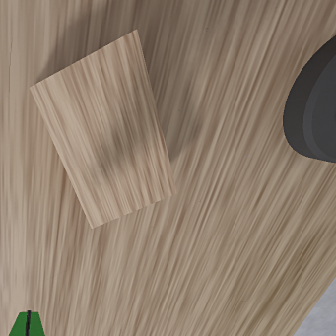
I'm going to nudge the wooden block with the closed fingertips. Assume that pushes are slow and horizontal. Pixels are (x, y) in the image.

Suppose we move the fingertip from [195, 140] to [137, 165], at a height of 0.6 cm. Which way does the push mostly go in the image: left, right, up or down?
left

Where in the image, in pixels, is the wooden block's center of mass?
[104, 141]

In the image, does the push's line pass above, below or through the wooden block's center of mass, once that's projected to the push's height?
Below it

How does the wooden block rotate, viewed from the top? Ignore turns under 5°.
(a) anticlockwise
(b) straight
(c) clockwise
c
